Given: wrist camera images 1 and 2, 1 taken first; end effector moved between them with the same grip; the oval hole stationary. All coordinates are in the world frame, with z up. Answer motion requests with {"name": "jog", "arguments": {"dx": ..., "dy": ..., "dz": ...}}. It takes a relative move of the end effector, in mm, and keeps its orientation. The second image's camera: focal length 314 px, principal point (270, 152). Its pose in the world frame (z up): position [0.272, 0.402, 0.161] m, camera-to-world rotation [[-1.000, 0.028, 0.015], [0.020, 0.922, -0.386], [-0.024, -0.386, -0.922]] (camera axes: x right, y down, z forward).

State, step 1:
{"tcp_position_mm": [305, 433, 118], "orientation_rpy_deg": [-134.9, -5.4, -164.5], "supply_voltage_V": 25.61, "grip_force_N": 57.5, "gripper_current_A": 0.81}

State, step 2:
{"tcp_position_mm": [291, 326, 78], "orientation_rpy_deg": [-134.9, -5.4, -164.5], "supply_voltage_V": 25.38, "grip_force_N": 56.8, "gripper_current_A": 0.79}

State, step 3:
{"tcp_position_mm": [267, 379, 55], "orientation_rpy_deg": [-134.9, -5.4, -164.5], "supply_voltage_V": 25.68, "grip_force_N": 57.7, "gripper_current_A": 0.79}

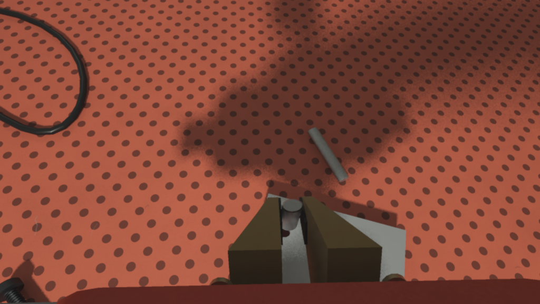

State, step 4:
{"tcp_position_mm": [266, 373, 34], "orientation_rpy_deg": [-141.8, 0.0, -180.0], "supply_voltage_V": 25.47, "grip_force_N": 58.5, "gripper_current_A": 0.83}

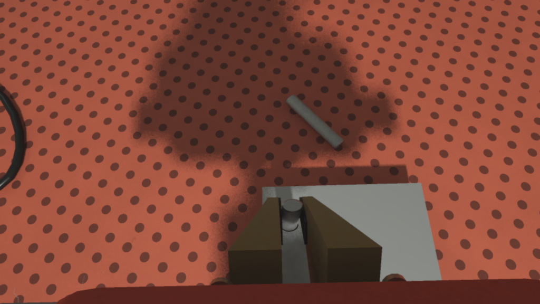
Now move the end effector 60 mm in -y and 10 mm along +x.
{"name": "jog", "arguments": {"dx": 10, "dy": -60, "dz": 0}}

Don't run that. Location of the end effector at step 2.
[291, 326, 78]

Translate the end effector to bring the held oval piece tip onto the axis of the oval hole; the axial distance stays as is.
{"name": "jog", "arguments": {"dx": 0, "dy": 0, "dz": 0}}
